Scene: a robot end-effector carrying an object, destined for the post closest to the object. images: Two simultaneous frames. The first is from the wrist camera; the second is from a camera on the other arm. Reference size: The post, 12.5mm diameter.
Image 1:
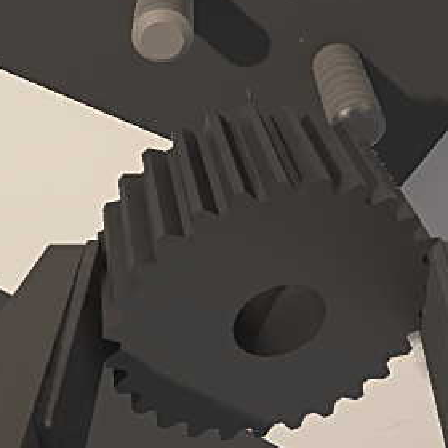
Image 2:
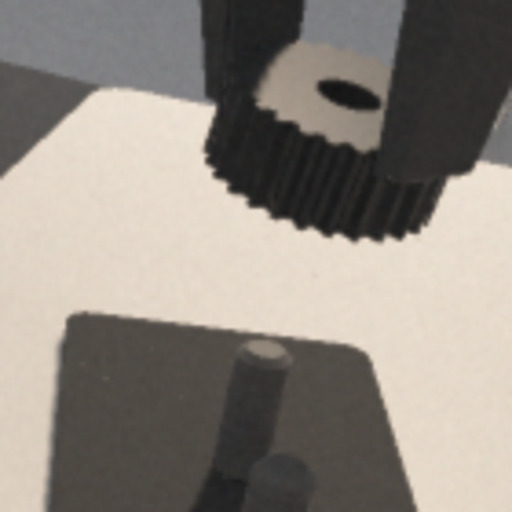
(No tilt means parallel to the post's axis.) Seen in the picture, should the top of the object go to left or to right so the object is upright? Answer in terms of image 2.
left
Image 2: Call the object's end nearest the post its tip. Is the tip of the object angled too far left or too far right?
Too far left
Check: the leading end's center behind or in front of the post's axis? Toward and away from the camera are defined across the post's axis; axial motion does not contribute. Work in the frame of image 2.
In front
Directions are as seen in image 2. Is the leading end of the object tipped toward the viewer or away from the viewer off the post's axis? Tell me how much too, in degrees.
6 degrees away
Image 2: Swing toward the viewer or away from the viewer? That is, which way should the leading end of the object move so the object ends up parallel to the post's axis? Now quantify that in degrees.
6 degrees toward
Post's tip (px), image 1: (162, 40)
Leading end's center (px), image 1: (249, 231)
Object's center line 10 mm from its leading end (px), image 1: (265, 278)
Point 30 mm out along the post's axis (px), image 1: (155, 125)
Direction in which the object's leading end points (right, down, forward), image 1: [-0.25, -0.44, 0.86]
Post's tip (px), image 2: (265, 348)
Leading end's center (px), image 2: (316, 178)
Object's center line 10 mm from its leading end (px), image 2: (334, 132)
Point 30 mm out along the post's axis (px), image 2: (294, 222)
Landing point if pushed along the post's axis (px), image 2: (269, 385)
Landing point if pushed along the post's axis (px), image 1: (234, 77)
